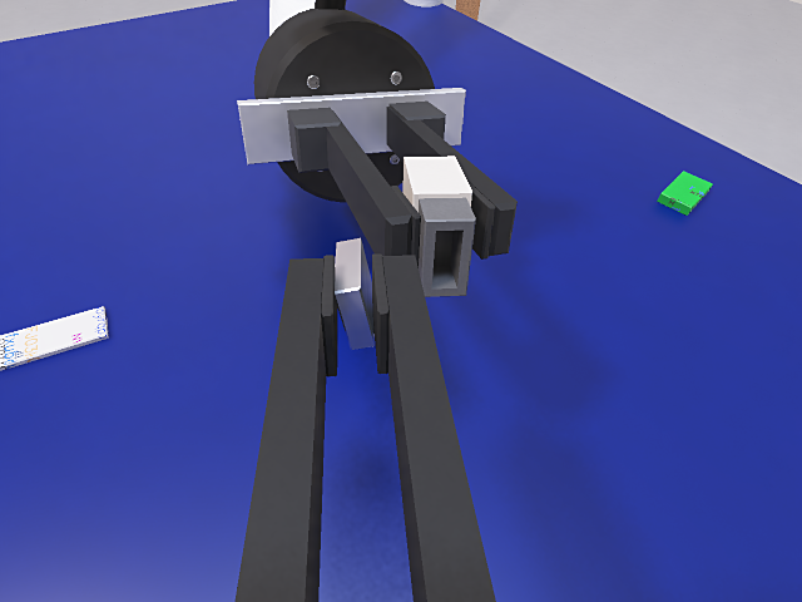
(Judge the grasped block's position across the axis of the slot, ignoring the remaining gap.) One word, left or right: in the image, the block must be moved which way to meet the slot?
right
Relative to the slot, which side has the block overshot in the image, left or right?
Left
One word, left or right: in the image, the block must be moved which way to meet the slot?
right
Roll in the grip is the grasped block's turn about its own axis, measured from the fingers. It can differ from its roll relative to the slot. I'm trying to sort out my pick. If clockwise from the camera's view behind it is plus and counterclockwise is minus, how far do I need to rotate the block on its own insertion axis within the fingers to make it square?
11.3°
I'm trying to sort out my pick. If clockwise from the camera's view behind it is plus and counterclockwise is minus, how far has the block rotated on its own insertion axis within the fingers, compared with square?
-11.3°
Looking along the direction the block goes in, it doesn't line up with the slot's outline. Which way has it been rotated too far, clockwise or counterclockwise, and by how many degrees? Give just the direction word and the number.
counterclockwise 11.3
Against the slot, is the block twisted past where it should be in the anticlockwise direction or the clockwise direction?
anticlockwise
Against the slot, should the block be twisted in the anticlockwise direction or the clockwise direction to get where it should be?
clockwise
